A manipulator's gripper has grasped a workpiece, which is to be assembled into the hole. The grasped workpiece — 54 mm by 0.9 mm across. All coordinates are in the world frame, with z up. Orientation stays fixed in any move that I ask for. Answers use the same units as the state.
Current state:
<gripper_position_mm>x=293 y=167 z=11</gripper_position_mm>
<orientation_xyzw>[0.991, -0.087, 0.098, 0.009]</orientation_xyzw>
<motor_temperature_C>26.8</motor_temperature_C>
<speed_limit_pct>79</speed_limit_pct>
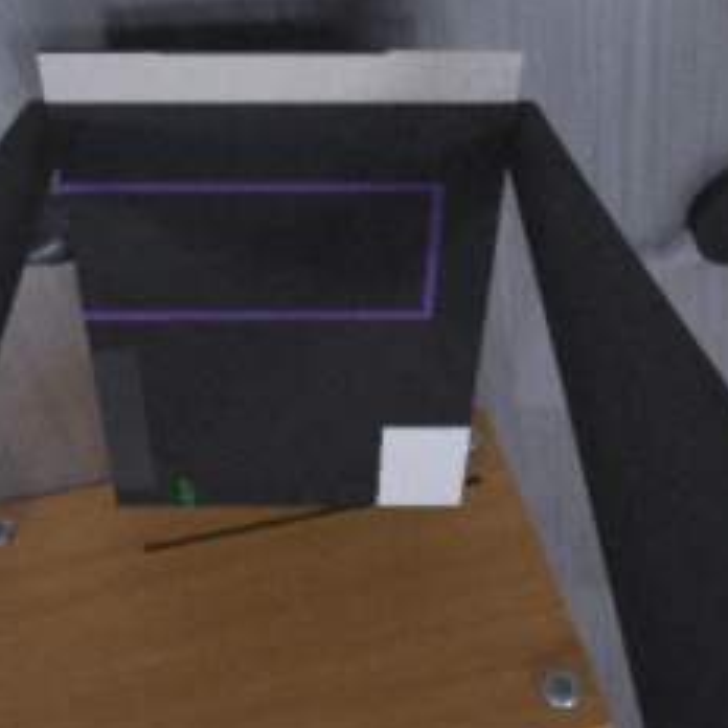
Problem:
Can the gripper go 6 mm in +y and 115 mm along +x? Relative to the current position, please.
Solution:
x=115 y=6 z=0

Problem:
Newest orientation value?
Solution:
[0.991, -0.087, 0.098, 0.009]
